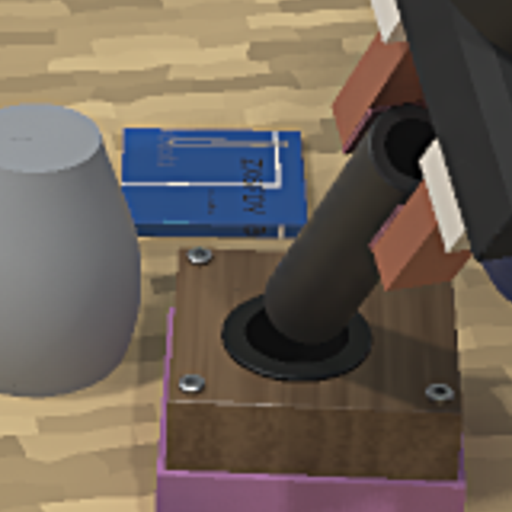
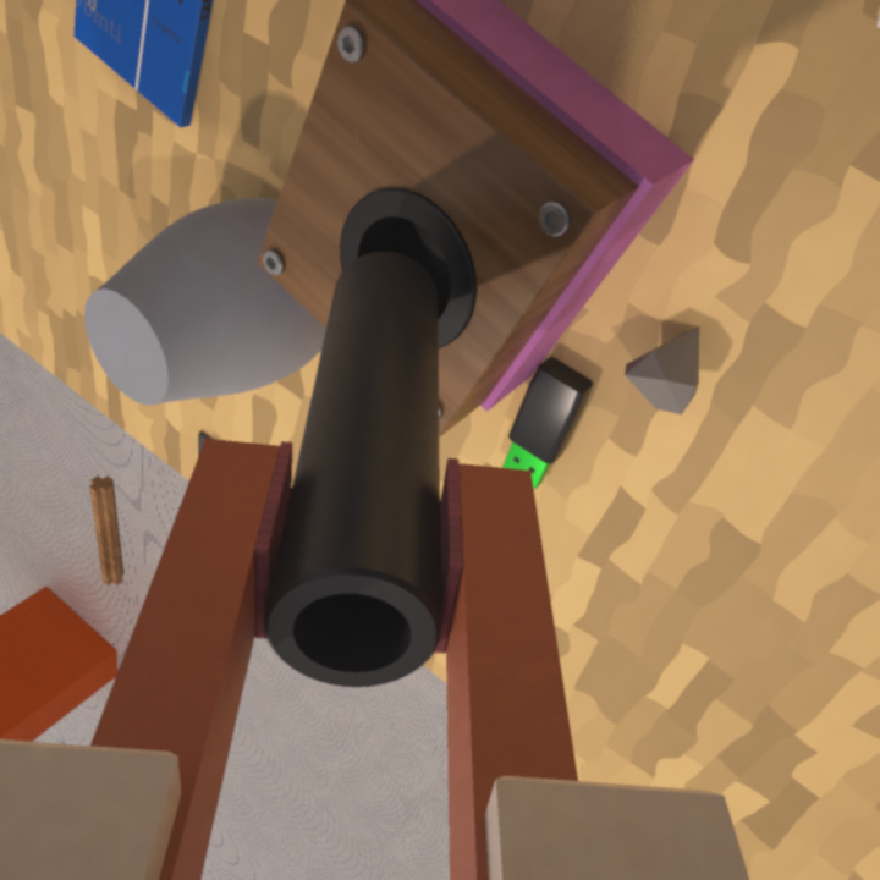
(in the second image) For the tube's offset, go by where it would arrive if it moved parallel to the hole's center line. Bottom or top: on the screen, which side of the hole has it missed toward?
bottom
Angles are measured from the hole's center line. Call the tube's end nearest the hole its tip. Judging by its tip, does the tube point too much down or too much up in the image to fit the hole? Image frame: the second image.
up
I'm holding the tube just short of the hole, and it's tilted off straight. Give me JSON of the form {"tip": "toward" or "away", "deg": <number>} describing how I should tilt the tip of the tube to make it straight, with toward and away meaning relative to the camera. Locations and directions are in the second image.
{"tip": "toward", "deg": 28}
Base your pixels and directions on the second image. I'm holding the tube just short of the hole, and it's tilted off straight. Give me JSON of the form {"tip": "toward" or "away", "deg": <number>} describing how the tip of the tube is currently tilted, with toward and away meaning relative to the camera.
{"tip": "away", "deg": 28}
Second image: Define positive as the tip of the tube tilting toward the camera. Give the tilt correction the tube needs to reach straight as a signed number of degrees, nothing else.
28
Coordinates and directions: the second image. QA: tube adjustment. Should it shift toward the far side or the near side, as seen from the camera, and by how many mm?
Far side, 3.7 mm
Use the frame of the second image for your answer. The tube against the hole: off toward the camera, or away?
toward the camera
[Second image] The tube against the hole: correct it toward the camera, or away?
away
